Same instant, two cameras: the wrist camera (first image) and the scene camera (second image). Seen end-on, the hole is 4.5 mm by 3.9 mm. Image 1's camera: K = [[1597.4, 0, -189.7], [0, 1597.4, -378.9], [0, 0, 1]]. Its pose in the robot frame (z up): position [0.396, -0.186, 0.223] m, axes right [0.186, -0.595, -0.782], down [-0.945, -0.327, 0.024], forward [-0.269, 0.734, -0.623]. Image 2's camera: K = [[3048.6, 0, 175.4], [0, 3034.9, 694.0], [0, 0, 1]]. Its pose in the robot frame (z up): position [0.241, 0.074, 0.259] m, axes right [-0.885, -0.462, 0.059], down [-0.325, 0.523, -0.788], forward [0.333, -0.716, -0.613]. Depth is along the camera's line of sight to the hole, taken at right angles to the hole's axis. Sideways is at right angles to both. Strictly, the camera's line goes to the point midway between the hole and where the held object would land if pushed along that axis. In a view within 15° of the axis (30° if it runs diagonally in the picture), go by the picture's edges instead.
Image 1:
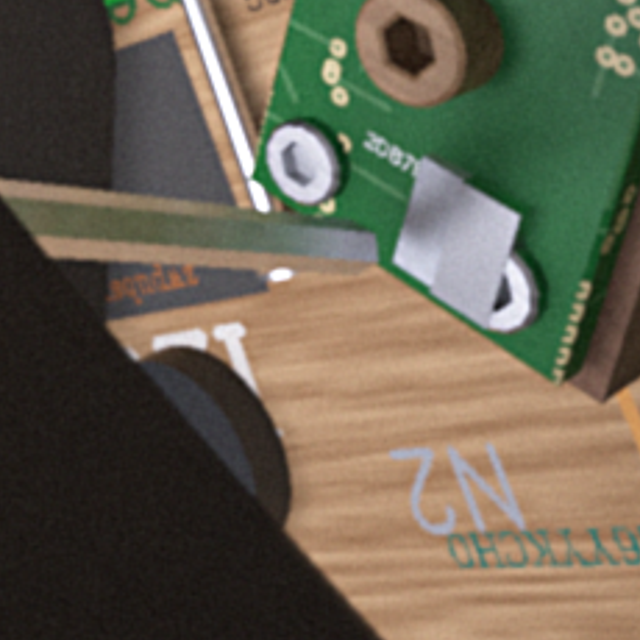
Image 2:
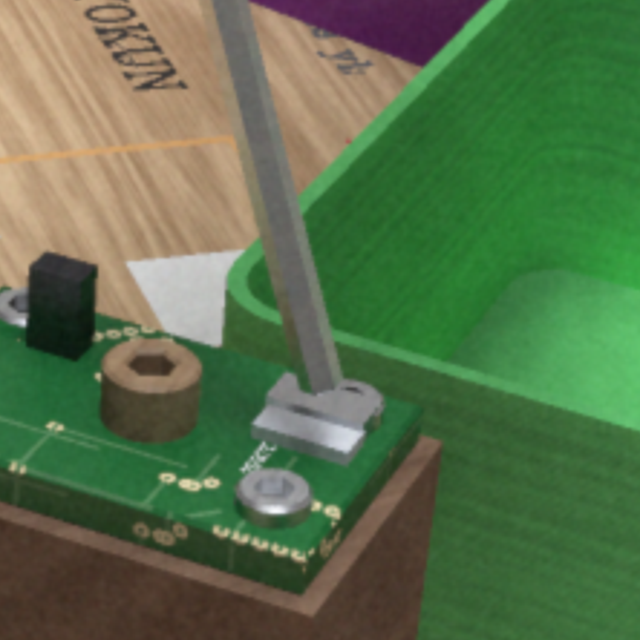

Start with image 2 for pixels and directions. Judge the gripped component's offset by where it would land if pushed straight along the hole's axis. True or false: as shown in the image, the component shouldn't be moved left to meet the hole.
False
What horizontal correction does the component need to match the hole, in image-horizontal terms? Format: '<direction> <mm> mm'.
left 15 mm
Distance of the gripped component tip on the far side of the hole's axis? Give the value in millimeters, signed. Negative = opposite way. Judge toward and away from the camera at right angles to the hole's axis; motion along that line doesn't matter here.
-5
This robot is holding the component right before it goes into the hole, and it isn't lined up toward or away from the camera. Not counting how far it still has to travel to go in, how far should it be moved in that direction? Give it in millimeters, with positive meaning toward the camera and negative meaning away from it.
-5 mm
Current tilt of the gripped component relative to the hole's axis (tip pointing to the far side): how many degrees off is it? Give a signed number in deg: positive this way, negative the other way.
-7
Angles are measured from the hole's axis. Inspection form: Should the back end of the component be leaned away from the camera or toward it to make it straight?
The back end should be leaned 7° toward the camera.
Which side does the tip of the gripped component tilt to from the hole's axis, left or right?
Right
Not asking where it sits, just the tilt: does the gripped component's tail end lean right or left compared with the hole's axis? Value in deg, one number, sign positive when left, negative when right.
18
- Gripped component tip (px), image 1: (356, 247)
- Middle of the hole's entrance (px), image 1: (405, 46)
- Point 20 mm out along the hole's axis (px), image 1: (240, 104)
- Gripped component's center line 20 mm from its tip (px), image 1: (219, 235)
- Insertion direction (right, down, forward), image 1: [0.78, -0.02, 0.62]
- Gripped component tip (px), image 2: (322, 386)
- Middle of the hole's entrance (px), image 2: (152, 362)
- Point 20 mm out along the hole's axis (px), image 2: (164, 162)
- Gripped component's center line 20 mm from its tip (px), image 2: (268, 177)
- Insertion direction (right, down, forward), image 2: [-0.06, 0.79, 0.61]
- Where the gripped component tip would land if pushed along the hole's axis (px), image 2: (320, 403)
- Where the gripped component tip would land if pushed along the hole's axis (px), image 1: (369, 241)
